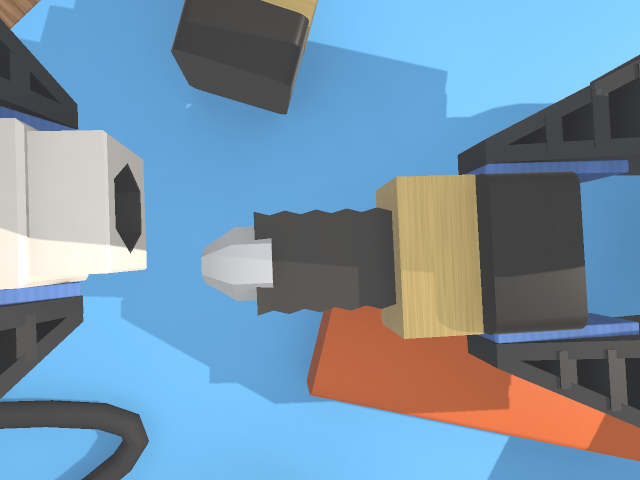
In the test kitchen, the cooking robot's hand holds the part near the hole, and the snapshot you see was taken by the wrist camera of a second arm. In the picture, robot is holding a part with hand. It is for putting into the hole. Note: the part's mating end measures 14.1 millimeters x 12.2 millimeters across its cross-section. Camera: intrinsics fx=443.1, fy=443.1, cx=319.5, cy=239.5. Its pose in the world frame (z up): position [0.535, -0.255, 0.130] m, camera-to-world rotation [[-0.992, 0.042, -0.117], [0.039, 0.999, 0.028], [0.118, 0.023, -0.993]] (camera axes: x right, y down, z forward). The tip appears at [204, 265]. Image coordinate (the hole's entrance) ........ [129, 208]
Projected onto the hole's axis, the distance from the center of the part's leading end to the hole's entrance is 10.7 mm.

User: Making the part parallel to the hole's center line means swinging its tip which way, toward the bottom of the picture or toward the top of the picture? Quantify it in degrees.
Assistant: 0°
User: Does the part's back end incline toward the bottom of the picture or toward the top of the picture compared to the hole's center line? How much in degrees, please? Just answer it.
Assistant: 0°
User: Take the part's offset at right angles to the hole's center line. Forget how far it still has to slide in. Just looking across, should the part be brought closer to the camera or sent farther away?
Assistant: closer
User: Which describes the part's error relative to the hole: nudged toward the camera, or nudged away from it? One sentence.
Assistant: It's nudged away from the camera.
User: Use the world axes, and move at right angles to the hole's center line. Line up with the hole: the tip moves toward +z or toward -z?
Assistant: +z
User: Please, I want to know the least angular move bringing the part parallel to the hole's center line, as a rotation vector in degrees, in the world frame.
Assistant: [0, -1, 0]
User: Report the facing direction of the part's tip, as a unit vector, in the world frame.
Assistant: [1.00, 0.00, -0.03]
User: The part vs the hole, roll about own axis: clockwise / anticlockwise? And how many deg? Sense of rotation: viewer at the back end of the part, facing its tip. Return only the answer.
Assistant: 0°
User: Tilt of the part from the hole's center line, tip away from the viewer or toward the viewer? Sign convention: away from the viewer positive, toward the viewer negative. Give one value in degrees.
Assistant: 1
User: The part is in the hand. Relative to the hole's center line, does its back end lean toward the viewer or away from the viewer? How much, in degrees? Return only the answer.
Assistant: toward, 1°
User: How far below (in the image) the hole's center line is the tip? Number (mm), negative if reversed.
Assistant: 11
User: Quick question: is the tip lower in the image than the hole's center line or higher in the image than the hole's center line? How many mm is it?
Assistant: lower, 11 mm
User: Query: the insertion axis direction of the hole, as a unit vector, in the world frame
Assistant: [1.00, 0.00, -0.02]
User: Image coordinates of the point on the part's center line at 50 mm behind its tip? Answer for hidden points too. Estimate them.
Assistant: [459, 253]
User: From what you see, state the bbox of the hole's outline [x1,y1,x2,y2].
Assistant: [114, 166, 141, 249]
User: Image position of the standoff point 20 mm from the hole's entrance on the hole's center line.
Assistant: [248, 204]
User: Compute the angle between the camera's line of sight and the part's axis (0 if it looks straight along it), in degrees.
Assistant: 80°
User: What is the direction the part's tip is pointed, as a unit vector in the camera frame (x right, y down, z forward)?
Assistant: [-1.00, 0.04, -0.09]
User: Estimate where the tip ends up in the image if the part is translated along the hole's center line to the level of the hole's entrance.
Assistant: [146, 268]
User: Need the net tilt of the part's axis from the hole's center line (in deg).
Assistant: 1°
